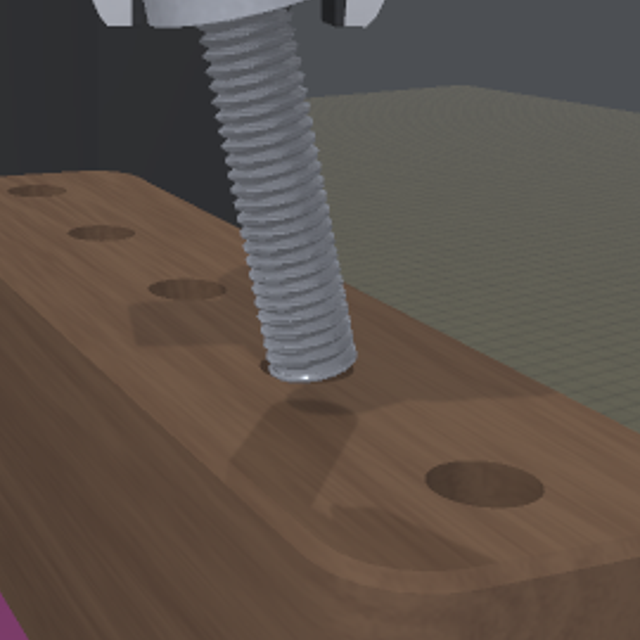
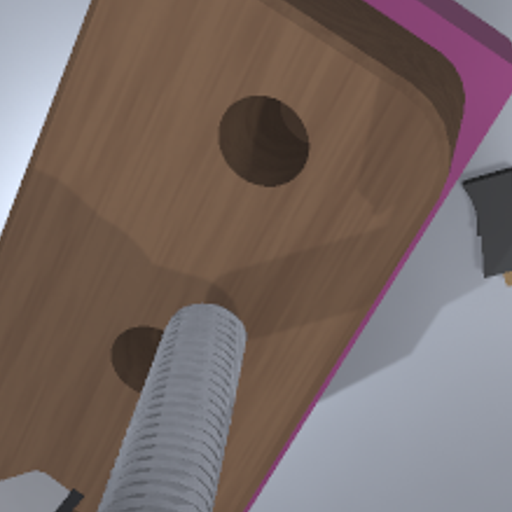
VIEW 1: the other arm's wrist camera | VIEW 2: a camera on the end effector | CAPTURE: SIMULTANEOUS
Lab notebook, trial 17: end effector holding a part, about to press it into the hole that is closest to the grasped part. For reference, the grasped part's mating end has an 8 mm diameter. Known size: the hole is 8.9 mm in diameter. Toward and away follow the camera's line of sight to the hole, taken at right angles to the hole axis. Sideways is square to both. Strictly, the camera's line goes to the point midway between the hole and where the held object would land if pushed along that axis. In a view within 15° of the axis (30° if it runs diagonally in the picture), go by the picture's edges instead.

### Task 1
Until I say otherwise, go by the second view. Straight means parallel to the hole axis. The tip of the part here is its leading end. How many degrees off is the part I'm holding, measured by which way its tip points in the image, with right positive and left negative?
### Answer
-13°

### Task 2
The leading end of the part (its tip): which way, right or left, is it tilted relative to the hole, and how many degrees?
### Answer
Left, 13°

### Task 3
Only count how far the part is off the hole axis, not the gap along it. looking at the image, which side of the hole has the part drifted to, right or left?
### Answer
right

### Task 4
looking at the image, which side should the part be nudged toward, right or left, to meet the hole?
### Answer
left

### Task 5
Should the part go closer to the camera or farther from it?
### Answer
Farther
